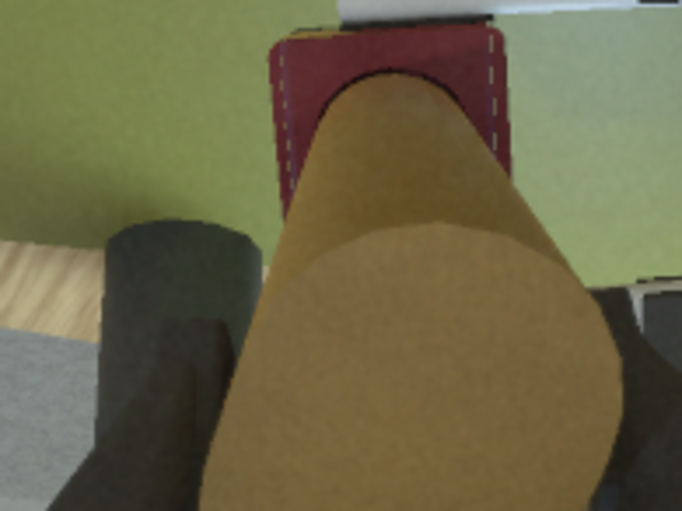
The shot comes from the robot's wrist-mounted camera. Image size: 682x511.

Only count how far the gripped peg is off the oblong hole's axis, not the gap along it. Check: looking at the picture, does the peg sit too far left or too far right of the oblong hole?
Too far left
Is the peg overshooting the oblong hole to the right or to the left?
left
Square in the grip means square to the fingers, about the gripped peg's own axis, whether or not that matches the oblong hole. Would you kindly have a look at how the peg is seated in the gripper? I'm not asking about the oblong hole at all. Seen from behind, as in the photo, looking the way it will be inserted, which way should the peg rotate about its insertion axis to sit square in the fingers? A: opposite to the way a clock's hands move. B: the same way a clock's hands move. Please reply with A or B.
A
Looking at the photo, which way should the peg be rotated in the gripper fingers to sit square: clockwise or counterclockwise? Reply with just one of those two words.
counterclockwise
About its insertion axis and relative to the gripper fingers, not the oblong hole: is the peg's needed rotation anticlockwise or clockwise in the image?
anticlockwise
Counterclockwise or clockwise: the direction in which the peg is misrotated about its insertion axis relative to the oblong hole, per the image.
clockwise
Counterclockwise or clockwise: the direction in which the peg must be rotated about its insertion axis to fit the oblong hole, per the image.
counterclockwise
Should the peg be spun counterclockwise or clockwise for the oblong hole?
Counterclockwise
